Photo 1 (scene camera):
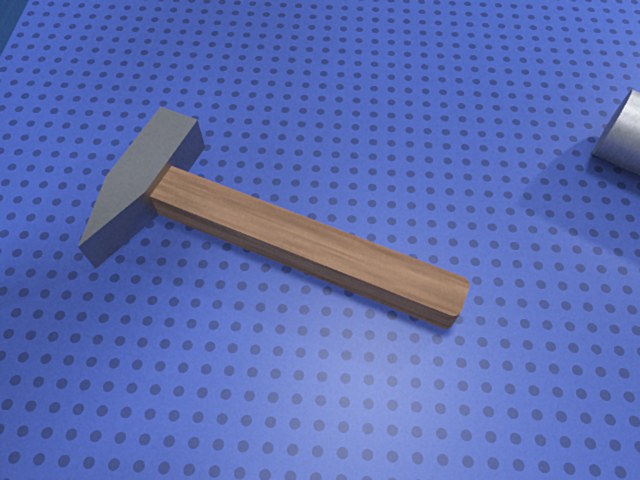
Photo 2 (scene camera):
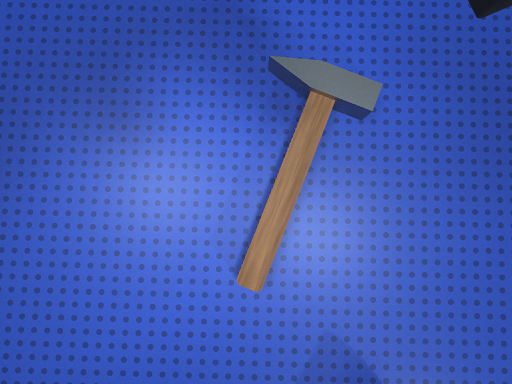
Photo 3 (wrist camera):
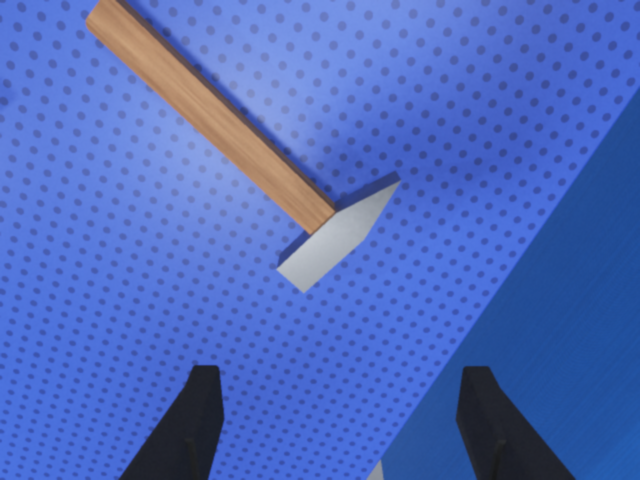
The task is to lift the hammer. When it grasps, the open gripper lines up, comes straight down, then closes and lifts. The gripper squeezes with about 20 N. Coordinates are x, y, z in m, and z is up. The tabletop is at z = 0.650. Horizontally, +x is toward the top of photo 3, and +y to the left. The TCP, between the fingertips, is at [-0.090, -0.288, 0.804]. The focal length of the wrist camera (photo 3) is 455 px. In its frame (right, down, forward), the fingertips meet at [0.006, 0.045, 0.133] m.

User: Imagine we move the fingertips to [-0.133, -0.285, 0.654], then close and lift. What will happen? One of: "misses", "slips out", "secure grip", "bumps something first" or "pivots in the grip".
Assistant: slips out

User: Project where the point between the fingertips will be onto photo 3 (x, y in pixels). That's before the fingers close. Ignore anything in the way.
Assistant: [326, 283]

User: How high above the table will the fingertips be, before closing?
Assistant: 0.004 m
